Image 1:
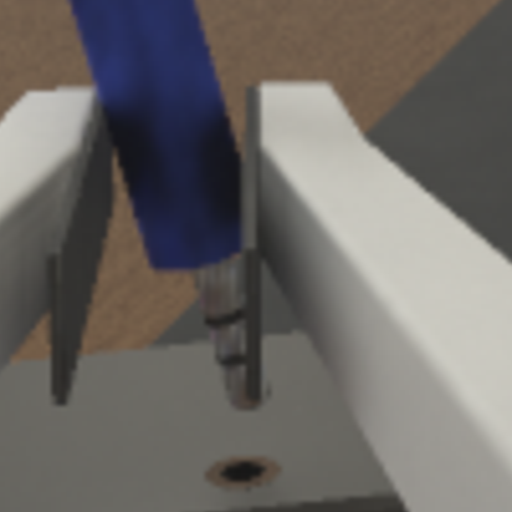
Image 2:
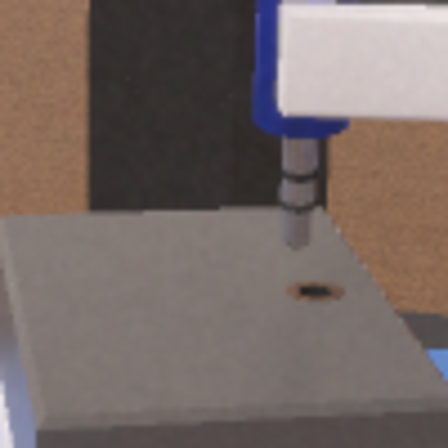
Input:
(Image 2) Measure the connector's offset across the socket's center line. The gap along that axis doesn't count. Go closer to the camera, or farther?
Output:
Closer.
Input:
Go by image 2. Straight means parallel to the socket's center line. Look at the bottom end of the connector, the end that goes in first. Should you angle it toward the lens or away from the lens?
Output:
toward
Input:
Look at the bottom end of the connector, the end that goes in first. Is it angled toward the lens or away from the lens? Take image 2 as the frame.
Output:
away
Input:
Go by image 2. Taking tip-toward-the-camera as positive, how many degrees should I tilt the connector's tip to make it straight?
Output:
11.0 degrees
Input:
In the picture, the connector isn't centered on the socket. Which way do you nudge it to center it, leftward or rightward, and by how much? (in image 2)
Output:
Rightward, 2.2 mm
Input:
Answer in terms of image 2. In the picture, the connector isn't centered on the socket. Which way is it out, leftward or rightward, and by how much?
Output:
Leftward, 2.2 mm
